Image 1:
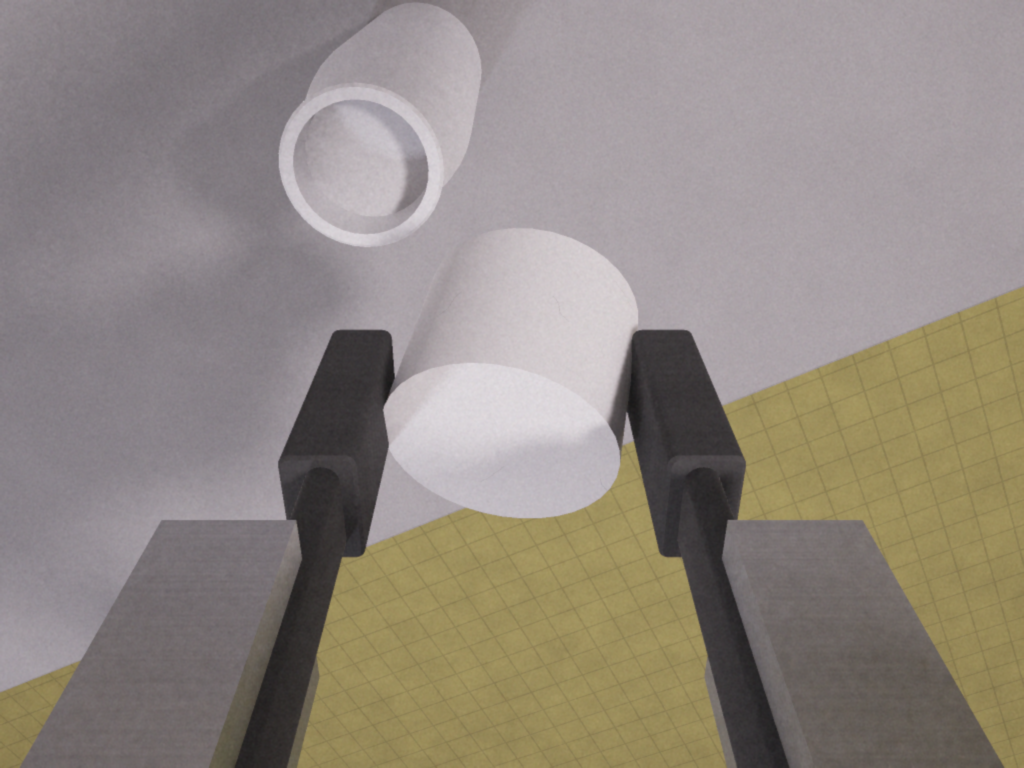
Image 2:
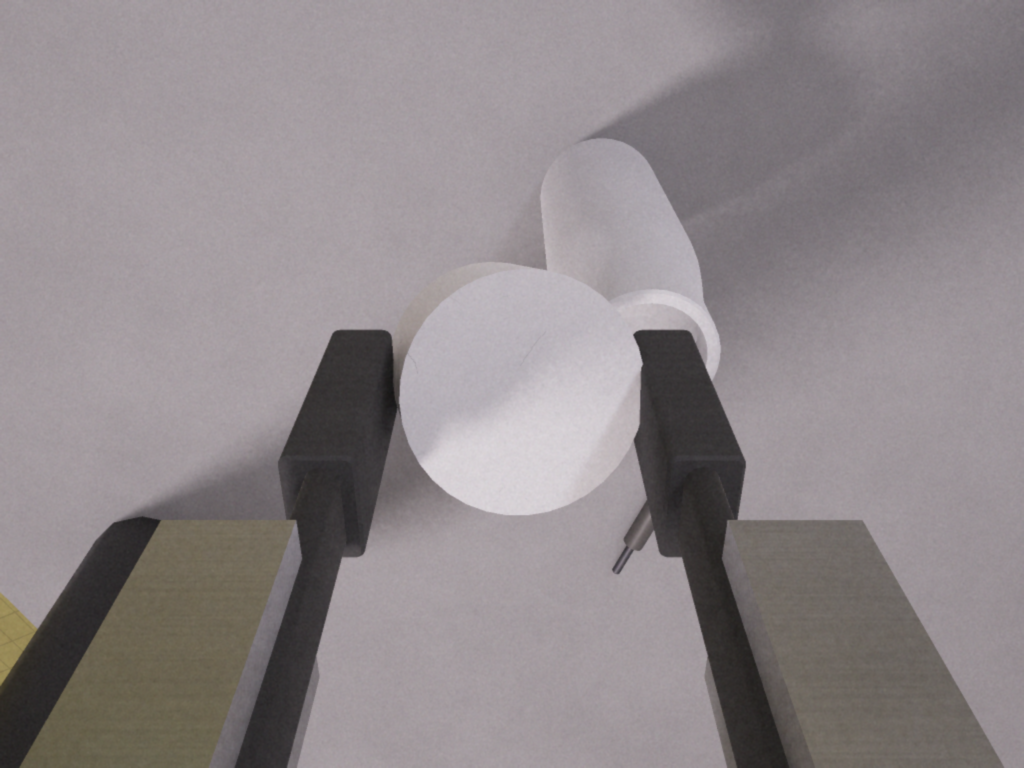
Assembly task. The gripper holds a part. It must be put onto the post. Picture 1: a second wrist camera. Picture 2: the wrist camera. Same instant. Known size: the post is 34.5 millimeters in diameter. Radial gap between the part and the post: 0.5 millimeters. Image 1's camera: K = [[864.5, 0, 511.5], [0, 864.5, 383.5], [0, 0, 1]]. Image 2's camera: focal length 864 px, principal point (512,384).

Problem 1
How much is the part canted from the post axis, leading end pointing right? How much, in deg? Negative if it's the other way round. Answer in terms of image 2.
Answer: -13.6
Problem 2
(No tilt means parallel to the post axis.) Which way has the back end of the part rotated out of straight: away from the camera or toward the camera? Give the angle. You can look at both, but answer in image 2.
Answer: Toward the camera, 17.1°
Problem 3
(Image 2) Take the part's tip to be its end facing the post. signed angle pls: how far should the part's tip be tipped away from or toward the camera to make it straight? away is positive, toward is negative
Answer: -17.1°
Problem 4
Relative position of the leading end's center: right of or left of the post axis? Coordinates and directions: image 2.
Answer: Left
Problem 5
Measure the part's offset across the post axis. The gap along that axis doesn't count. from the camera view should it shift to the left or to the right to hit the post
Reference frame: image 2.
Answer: to the right
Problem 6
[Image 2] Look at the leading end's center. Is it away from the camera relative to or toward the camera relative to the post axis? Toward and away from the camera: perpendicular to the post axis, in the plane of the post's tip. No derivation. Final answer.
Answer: Toward
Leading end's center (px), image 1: (533,312)
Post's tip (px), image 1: (361,169)
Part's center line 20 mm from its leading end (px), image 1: (512,392)
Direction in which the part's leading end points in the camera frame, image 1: [0.19, -0.73, 0.66]
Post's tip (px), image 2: (646,358)
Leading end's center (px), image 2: (491,364)
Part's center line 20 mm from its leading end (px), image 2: (511,382)
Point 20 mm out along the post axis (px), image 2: (659,401)
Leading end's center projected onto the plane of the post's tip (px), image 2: (494,291)
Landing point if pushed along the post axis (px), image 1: (529,246)
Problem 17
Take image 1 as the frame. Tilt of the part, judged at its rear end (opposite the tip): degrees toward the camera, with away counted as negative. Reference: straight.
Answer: -20.9°
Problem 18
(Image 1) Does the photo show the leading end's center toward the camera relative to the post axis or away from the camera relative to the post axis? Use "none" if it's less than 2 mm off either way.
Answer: Away
